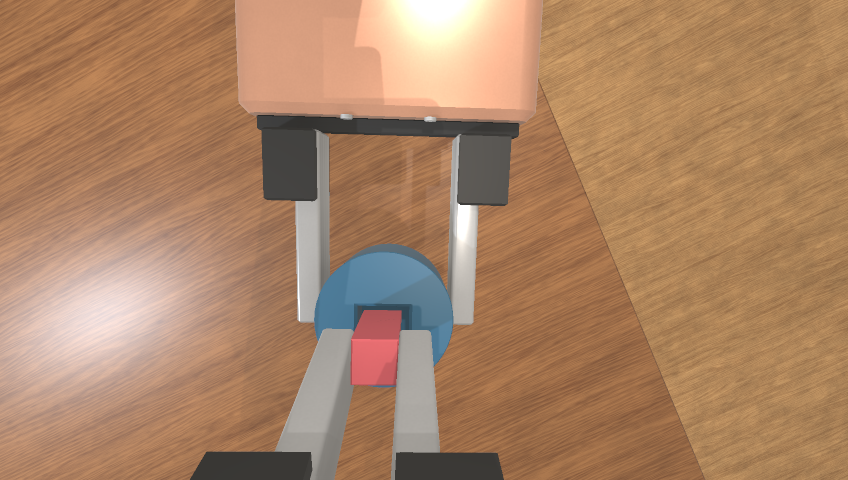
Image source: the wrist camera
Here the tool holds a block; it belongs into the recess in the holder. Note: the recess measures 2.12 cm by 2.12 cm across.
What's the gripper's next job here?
It's lined up and straight, so slide it straight in.
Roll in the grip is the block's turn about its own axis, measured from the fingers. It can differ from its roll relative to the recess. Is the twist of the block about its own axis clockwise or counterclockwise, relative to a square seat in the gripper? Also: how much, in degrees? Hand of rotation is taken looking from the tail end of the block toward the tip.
0 deg
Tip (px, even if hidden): (382, 327)
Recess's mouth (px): (382, 332)
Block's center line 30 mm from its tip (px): (376, 355)
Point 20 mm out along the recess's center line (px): (378, 349)
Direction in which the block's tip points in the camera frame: [-0.03, -0.08, 1.00]
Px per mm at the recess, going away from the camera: 2.4
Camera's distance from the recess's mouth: 16.8 cm
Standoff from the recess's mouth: 1 mm
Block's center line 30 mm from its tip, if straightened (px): (376, 355)
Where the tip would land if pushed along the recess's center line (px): (382, 326)
